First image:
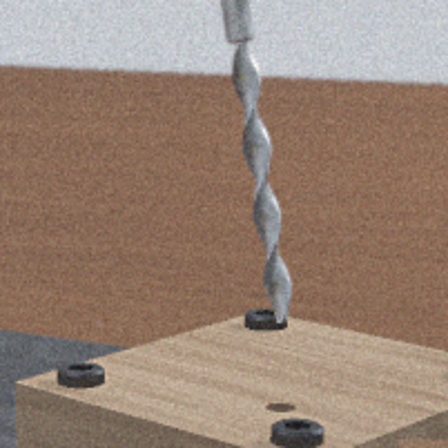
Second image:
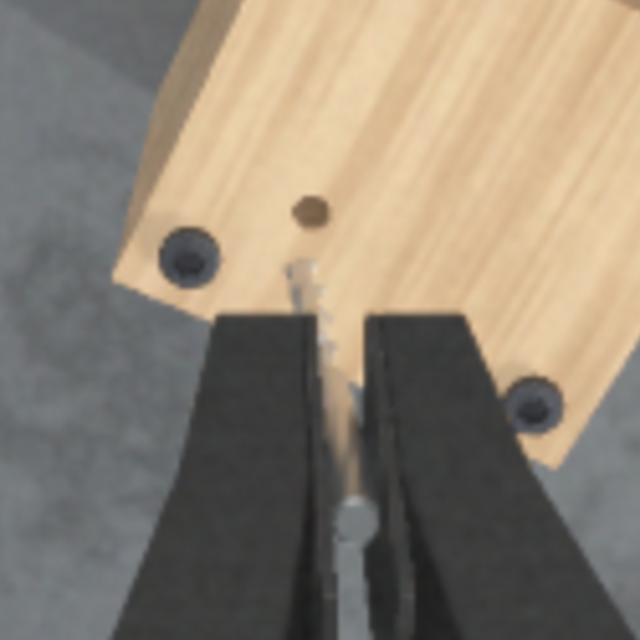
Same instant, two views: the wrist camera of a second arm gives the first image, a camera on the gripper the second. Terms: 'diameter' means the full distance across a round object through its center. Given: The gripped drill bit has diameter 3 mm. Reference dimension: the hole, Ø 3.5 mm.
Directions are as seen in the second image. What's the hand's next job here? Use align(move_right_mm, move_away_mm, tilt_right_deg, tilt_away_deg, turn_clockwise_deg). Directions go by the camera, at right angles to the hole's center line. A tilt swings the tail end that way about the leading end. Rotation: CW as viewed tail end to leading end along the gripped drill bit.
align(0.5, 0.0, -4, 12, 0)
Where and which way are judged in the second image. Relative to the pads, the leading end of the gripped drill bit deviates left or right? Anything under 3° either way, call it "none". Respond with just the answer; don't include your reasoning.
none
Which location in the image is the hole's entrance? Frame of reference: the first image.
(280, 407)
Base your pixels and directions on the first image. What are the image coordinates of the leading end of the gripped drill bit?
(282, 320)
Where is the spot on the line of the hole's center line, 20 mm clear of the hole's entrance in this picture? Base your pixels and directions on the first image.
(286, 233)
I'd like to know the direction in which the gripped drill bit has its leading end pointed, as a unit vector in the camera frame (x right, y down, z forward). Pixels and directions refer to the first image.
[0.17, 0.97, 0.17]
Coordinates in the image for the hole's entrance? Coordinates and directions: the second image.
(311, 213)
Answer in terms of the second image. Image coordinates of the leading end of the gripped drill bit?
(301, 266)
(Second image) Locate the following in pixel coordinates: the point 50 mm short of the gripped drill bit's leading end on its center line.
(349, 487)
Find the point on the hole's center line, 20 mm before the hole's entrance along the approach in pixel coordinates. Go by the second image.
(304, 321)
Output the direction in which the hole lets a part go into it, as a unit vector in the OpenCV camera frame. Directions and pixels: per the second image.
[0.06, -0.46, 0.89]
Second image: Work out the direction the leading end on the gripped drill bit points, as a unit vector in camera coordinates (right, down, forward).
[-0.02, -0.27, 0.96]
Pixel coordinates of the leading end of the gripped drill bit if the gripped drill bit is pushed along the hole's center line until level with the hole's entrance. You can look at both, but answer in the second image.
(305, 213)
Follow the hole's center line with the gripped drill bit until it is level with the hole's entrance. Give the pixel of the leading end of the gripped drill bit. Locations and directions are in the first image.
(279, 409)
